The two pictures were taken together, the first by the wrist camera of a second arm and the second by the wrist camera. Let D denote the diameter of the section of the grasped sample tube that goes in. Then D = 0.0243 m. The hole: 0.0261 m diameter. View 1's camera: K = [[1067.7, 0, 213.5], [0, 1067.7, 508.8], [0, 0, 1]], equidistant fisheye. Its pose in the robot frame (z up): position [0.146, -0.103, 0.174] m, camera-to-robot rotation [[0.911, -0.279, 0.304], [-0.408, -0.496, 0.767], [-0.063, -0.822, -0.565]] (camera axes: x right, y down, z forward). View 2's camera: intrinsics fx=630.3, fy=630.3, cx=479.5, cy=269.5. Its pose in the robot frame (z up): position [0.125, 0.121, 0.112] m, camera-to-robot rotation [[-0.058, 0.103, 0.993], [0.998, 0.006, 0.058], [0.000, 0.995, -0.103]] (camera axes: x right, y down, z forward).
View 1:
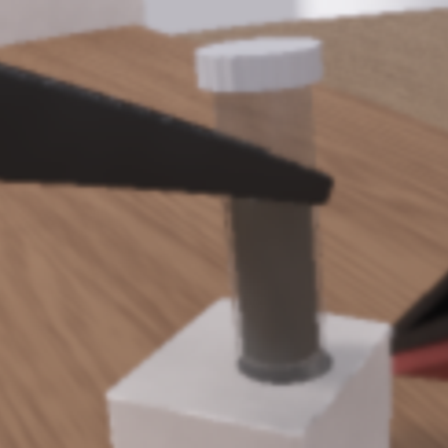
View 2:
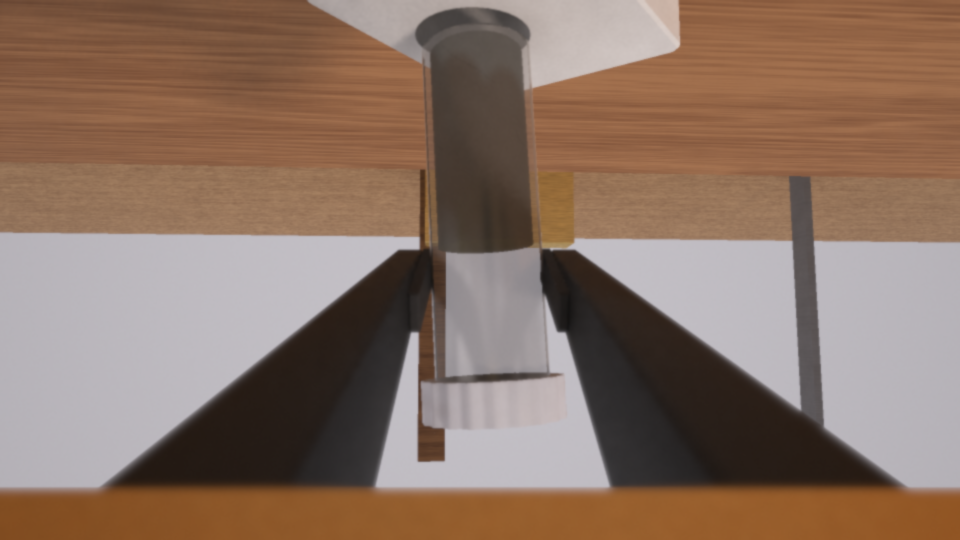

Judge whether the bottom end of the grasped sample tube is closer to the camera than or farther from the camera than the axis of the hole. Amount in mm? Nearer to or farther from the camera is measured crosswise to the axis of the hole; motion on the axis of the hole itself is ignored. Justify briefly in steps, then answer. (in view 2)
View 2: tip at (475, 47), hole at (472, 36)
View 1: tip at (281, 353), hole at (284, 362)
Let g be the gap along the axis, d the offset away from view 2's camera, and s the offset to the right in view 2
s ≈ 0.6 mm
In view 2 it looks 2.2 mm out along the axis: 0.9 g + 0.44 d = 2.2
In view 1 it looks -0.8 mm across the axis (right is positive): 0.87 d - 0.49 s = -0.8
Solving: g = 2.7 mm, d = -0.6 mm
=> Closer, 0.6 mm

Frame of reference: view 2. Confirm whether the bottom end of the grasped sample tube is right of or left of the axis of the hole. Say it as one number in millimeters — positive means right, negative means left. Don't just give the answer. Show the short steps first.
Tip at (475, 47), hole at (472, 36)
Gap along the axis ≈ 2.7 mm
Pushed straight in, it lands at (475, 35)
Its miss has a component of 2.7 px right
Scale that way ≈ 4.43 px/mm
Offset = 2.7 / 4.43 = 0.6 mm
=> 0.6
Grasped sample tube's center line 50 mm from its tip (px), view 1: (268, 172)
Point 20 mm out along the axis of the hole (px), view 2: (472, 122)
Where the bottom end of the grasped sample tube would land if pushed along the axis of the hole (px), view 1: (282, 362)

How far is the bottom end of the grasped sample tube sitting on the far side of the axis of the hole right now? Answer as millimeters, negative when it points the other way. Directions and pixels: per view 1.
0.3
